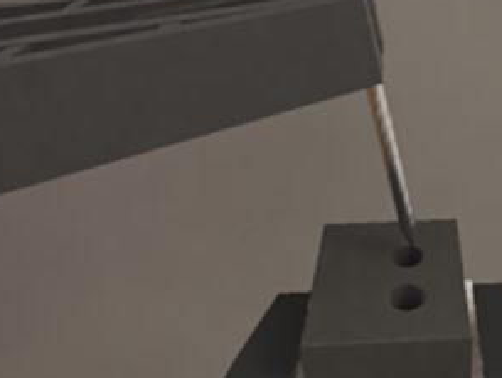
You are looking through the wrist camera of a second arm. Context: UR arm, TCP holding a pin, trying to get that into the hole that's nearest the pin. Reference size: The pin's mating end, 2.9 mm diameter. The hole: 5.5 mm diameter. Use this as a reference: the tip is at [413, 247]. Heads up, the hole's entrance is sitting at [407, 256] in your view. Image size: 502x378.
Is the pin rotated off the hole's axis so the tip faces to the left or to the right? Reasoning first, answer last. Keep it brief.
Tip at [413, 247]
20 mm back along its center line: [389, 147]
If it were straight, that would be at [410, 141]
The difference has a component of 20.6 px to the left
At about 6.55 px/mm, that's 20.6 / 6.55 = 3.1 mm
Its tail end leans asin(3.1 / 20) = 9° that way, so its tip points to the right
So: right

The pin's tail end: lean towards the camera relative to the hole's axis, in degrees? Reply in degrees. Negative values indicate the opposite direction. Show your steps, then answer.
Tip at [413, 247]
20 mm back along its center line: [389, 147]
If it were straight, that would be at [410, 141]
The difference has a component of 3.5 px nearer to the camera
At about 3.28 px/mm, that's 3.5 / 3.28 = 1.1 mm
Its tail end leans asin(1.1 / 20) = 3° that way, so its tip points further from the camera
So: 3

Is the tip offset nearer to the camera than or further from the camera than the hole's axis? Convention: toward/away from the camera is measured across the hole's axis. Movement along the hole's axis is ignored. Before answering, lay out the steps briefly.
Tip at [413, 247], hole at [407, 256]
Gap along the axis ≈ 0.9 mm
Pushed straight in, it lands at [413, 251]
Its miss has a component of 4.1 px further from the camera
Scale that way ≈ 4.05 px/mm
Offset = 4.1 / 4.05 = 1.0 mm
So: further
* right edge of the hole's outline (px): [423, 255]
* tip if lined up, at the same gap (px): [407, 252]
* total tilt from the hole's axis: 10°
